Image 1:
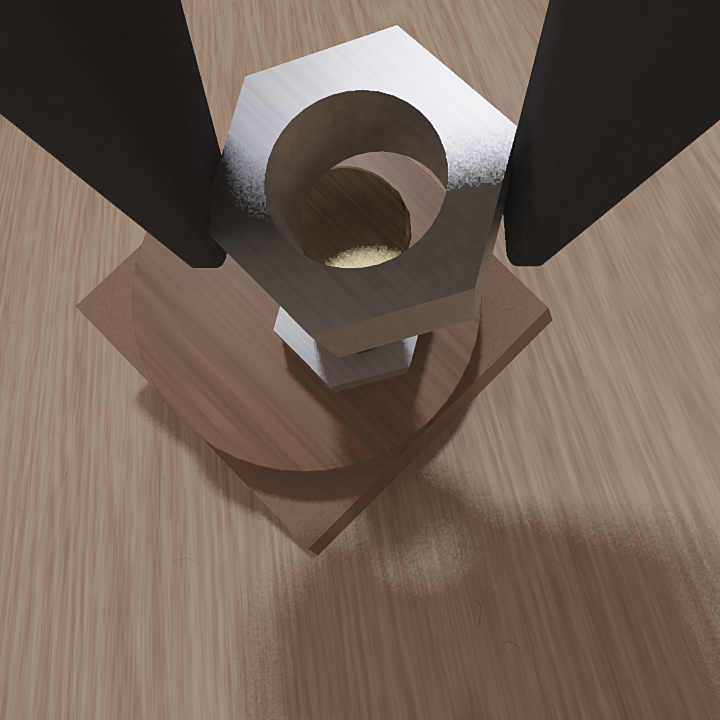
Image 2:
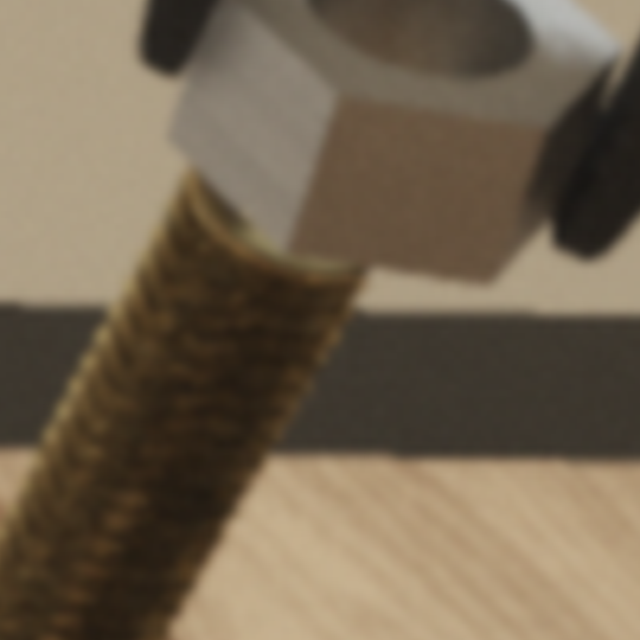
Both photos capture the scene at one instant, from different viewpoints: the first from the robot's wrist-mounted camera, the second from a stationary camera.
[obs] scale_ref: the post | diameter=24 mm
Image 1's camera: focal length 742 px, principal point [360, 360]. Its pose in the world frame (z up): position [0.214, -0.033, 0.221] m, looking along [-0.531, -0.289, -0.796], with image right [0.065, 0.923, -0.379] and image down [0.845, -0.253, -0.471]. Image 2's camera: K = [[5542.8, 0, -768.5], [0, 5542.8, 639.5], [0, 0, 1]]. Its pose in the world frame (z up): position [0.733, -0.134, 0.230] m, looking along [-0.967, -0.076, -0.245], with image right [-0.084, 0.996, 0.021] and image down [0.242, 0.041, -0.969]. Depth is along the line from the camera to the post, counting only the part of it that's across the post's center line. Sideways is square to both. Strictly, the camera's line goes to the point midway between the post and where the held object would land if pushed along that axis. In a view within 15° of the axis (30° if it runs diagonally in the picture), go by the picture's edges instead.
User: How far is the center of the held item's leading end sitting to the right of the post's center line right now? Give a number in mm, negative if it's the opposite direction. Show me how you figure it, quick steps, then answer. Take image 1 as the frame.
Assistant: Leading end at [375, 225], post at [343, 228]
Gap along the axis ≈ 8.8 mm
Pushed straight on, it lands at [375, 240]
Its miss has a component of 31.2 px to the right
Scale that way ≈ 5.78 px/mm
Offset = 31.2 / 5.78 = 5.4 mm
Answer: +5.4

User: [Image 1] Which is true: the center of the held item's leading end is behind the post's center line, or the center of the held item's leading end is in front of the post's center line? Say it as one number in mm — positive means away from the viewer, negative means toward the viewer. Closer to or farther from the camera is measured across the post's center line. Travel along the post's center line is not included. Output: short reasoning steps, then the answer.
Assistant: Image 1: leading end at [375, 225], post at [343, 228]
Image 2: leading end at [365, 172], post at [288, 203]
Let g be the gap along the axis, d the offset away from image 1's camera, and s the offset to the right in image 1
s ≈ 5.4 mm
In image 1 it looks -0.1 mm out along the axis: 0.29 g + 0.95 d - 0.07 s = -0.1
In image 2 it looks 6.7 mm out along the axis: 0.85 g + 0.52 d + 0.08 s = 6.7
Solving: g = 8.8 mm, d = -2.4 mm
Answer: -2.4

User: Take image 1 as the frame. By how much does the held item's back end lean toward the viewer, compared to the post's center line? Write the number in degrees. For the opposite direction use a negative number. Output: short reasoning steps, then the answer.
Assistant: Leading end at [375, 225]
20 mm back along its center line: [355, 178]
If it were straight, that would be at [377, 181]
The difference has a component of 4.0 px away from the viewer
At about 7.18 px/mm, that's 4.0 / 7.18 = 0.6 mm
Its back end leans asin(0.6 / 20) = 2° that way, so its leading end points toward the viewer
Answer: -2

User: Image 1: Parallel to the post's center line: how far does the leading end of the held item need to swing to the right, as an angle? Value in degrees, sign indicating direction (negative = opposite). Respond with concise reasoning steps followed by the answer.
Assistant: Leading end at [375, 225]
20 mm back along its center line: [355, 178]
If it were straight, that would be at [377, 181]
The difference has a component of 22.1 px to the left
At about 7.45 px/mm, that's 22.1 / 7.45 = 3.0 mm
Its back end leans asin(3.0 / 20) = 9° that way, so its leading end points to the right
Answer: -9
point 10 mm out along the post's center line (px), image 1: [341, 210]
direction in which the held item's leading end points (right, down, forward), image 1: [0.16, 0.14, 0.98]
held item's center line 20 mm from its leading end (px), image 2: [418, 16]
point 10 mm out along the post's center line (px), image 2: [326, 133]
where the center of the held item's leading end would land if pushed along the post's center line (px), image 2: [331, 234]

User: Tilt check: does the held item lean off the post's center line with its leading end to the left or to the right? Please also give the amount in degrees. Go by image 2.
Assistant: right, 9°

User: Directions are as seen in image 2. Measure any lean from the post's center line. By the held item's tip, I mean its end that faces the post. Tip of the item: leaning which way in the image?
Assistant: Right

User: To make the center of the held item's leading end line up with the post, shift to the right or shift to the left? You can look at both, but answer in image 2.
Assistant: left

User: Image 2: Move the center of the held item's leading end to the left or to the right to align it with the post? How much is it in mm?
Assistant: left, 5.7 mm
